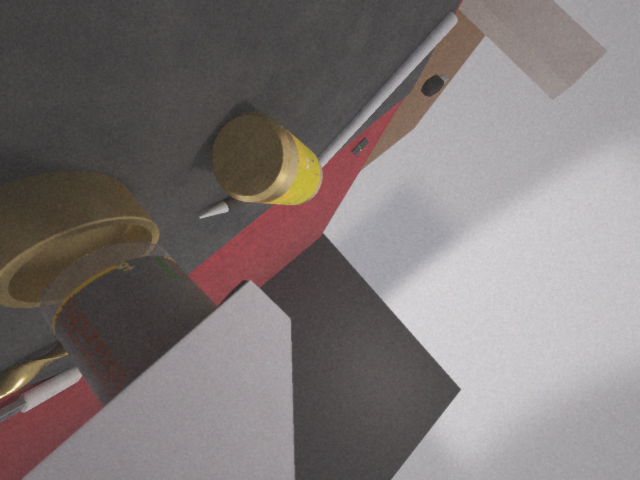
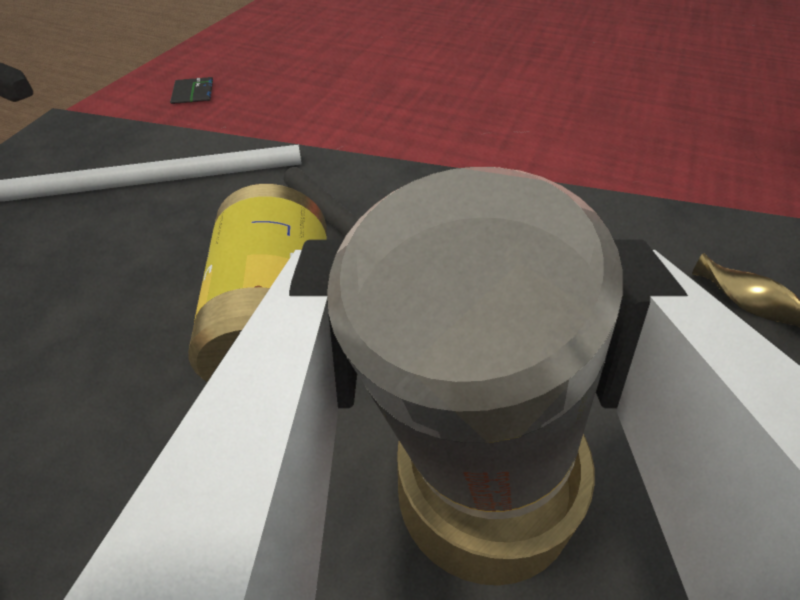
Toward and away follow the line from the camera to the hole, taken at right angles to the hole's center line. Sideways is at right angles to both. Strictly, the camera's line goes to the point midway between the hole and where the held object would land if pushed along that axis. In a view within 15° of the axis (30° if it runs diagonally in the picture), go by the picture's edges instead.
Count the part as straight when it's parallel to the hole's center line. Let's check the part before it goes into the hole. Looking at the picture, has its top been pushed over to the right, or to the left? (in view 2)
Left
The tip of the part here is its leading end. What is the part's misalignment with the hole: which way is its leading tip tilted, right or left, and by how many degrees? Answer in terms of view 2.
Right, 6.7 degrees
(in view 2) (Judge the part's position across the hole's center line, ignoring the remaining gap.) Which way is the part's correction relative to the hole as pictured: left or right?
Right
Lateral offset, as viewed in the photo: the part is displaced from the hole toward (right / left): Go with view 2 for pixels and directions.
Left
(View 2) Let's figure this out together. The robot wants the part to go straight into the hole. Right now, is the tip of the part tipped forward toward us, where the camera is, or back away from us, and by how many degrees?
Back away from us, 12.9 degrees.
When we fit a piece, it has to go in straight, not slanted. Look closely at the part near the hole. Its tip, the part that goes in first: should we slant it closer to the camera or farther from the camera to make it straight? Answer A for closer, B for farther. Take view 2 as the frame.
A
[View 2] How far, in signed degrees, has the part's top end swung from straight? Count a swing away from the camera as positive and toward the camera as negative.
-12.9°
